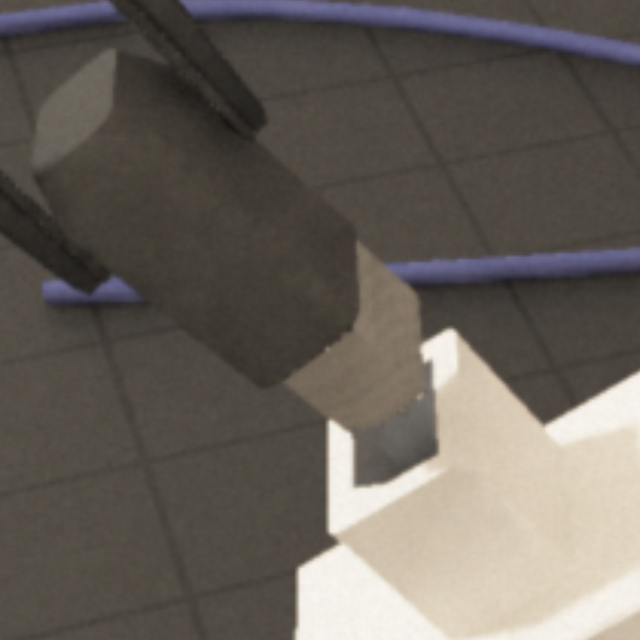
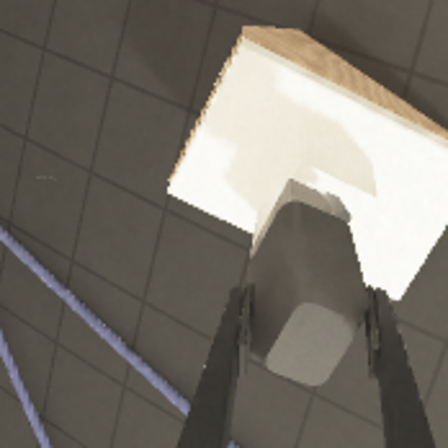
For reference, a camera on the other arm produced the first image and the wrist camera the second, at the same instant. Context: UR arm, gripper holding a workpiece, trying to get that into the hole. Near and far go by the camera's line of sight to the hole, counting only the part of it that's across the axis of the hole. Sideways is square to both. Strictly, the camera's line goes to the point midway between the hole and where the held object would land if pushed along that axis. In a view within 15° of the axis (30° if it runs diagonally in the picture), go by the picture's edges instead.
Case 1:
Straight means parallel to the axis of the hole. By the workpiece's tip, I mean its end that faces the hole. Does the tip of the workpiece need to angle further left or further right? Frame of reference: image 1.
Further left
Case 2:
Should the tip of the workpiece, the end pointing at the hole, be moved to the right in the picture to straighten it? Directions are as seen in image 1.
No
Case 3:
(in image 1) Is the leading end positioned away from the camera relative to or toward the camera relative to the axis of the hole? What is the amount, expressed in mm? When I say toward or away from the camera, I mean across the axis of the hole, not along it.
toward, 5.4 mm
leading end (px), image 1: (384, 371)
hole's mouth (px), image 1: (393, 429)
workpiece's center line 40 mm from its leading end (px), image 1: (116, 146)
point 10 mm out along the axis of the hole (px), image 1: (340, 376)
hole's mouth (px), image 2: (313, 229)
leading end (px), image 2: (295, 224)
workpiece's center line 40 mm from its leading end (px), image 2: (308, 327)
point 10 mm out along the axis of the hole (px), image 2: (313, 249)
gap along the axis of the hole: 9.5 mm
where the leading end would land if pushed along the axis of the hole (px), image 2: (296, 206)
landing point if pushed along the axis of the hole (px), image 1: (434, 421)
